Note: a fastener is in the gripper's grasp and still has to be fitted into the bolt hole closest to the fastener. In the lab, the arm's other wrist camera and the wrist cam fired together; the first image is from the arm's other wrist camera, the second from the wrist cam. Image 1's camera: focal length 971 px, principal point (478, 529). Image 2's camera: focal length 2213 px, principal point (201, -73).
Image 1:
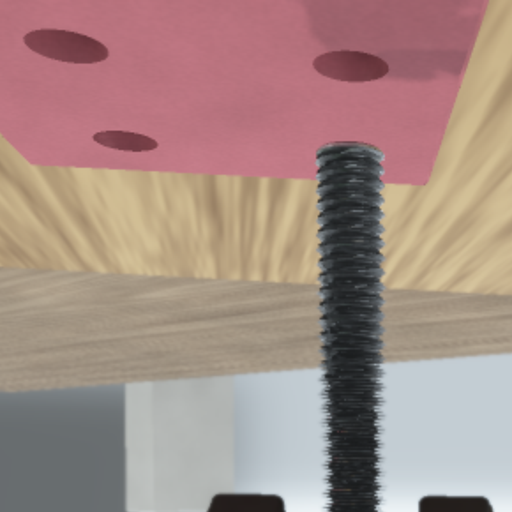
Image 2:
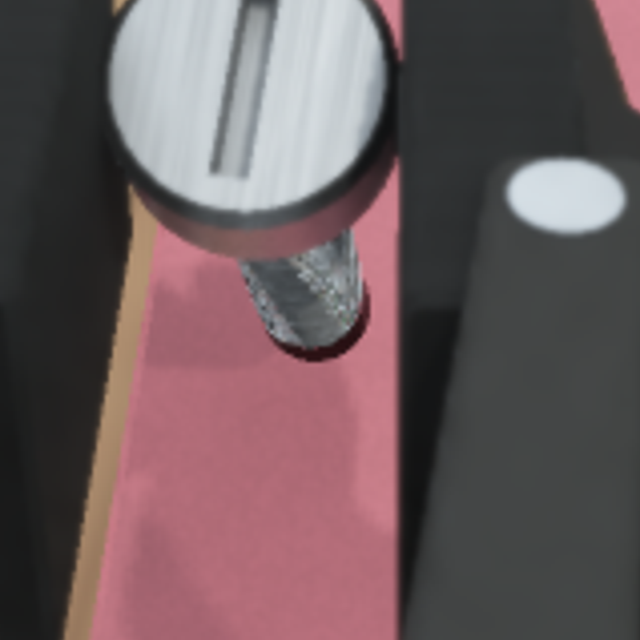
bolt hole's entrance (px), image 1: (350, 66)
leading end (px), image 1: (350, 151)
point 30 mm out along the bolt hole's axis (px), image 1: (350, 331)
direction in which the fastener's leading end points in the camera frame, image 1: [0.00, -1.00, -0.07]
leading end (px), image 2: (309, 295)
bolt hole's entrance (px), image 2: (315, 305)
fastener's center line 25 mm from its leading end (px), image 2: (287, 220)
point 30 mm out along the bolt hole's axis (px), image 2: (295, 223)
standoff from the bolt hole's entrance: 9.8 mm
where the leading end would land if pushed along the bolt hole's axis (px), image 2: (315, 318)
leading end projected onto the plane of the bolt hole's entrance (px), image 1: (350, 63)
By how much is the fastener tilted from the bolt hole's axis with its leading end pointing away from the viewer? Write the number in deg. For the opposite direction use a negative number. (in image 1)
0
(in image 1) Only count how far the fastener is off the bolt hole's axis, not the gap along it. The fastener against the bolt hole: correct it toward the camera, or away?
away
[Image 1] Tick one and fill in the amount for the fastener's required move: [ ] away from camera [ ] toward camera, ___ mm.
Away from camera, 1.0 mm
